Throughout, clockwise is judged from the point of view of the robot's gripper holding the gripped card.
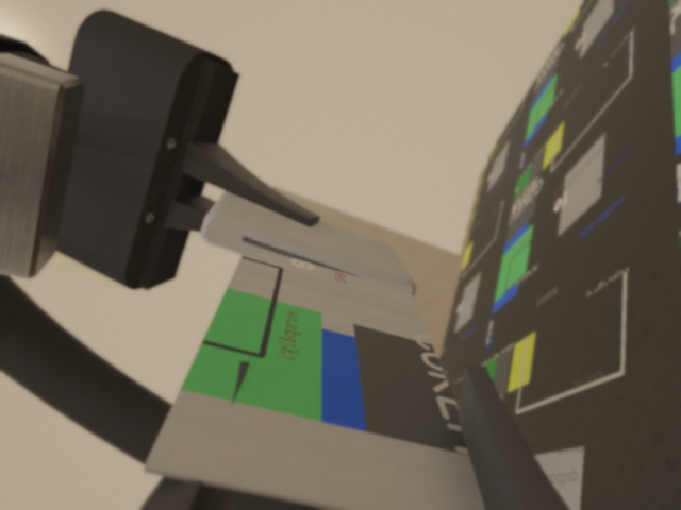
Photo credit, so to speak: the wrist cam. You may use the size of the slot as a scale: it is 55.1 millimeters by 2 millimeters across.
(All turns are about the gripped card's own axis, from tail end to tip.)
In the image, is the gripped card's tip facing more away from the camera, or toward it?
Away

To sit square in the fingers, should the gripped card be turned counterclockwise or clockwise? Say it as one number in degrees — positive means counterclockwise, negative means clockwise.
18
